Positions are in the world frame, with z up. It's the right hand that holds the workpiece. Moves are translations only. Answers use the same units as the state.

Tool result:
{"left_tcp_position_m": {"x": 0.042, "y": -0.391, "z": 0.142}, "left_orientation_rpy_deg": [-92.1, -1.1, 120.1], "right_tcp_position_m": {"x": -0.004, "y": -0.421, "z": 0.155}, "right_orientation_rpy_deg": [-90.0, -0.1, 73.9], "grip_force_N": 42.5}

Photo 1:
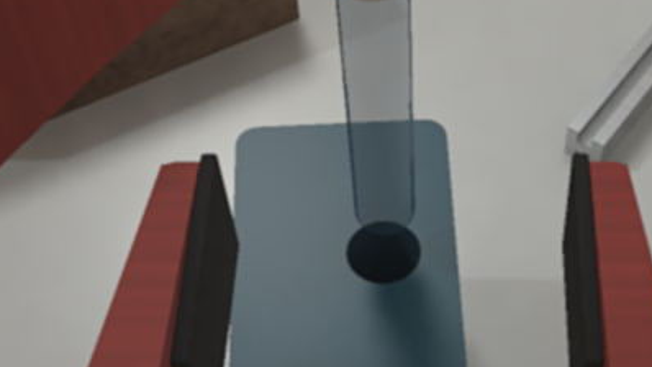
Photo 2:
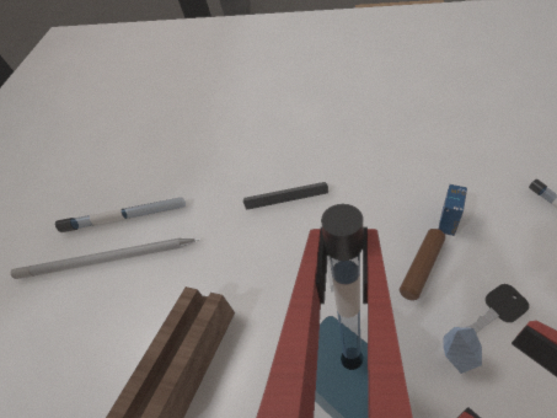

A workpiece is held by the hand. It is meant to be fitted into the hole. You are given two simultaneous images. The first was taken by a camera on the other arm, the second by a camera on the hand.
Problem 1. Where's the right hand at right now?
{"x": -0.004, "y": -0.421, "z": 0.155}
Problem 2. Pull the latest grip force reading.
42.5 N
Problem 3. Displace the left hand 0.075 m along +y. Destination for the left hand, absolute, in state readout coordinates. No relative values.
{"x": 0.042, "y": -0.316, "z": 0.142}
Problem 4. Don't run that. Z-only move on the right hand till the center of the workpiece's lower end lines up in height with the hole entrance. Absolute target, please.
{"x": -0.004, "y": -0.421, "z": 0.144}
